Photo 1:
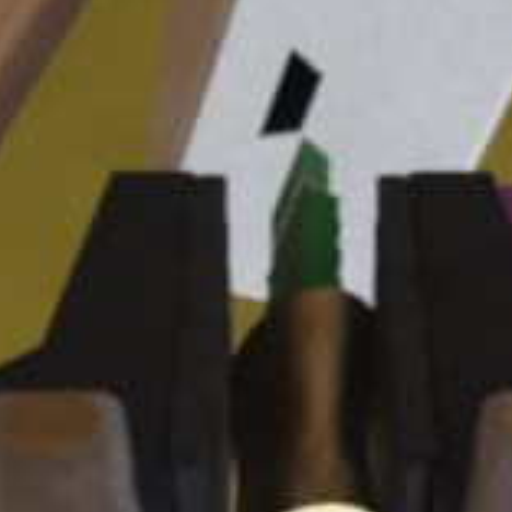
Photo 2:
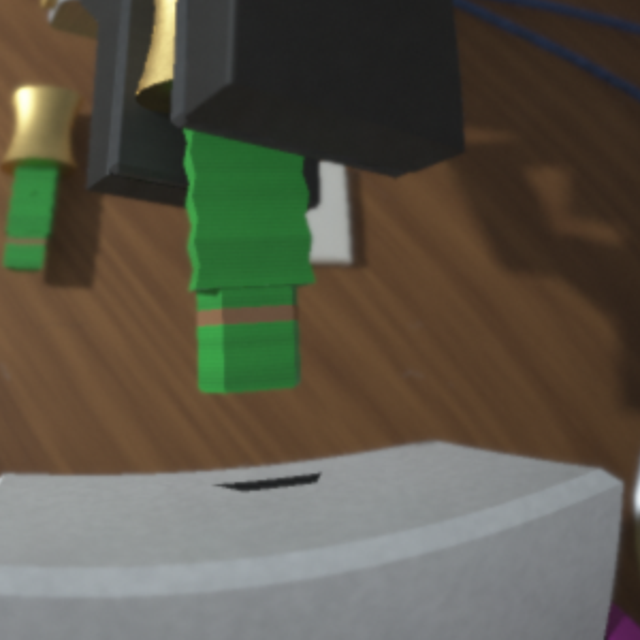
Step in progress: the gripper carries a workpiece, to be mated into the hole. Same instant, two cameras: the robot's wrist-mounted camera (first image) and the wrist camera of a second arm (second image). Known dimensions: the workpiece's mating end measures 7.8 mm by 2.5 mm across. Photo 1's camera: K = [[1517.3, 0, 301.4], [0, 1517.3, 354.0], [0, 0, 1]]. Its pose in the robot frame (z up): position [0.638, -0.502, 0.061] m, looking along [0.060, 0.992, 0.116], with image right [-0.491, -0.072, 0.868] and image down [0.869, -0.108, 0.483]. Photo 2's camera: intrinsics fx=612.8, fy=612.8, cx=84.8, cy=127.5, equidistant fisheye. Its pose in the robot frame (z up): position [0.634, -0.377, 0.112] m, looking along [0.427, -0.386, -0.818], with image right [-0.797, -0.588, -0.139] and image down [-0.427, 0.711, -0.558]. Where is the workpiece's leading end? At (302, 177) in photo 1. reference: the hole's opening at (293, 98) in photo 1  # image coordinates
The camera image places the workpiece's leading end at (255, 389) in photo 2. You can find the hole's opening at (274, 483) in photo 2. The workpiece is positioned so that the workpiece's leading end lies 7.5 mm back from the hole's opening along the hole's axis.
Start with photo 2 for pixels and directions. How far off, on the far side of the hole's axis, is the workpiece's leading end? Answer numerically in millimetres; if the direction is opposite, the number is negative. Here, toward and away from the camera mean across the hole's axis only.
-1.8

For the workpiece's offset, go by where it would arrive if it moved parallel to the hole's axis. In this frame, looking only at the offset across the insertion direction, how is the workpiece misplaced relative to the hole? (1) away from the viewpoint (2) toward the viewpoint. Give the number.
2

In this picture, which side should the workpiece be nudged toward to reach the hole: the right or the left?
It should be nudged toward the right.

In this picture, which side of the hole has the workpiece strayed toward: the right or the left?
It has strayed toward the left.

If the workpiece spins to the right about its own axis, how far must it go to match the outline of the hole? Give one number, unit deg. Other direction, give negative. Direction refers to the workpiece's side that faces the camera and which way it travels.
0
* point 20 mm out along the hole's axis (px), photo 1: (291, 260)
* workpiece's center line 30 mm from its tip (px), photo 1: (302, 468)
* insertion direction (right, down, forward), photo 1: [0.00, -0.68, 0.73]
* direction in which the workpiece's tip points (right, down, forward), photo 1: [0.00, -0.68, 0.73]
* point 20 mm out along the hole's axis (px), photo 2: (266, 222)
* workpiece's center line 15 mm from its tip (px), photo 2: (246, 186)
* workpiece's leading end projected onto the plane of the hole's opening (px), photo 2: (255, 489)
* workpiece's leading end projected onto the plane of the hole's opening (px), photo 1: (302, 121)
